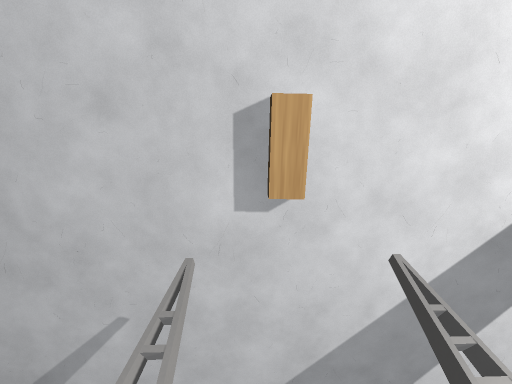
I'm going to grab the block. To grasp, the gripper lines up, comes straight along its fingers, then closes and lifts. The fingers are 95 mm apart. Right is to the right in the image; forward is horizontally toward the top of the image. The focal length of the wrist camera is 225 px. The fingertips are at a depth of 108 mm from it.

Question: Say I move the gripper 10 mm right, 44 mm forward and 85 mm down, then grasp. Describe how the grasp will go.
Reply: It's held firmly, and lifts cleanly.

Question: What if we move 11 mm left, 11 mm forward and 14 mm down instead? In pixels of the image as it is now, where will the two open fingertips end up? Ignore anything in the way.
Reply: (176, 227) and (357, 224)

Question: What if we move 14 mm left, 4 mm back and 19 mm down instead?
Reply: (177, 249) and (345, 246)
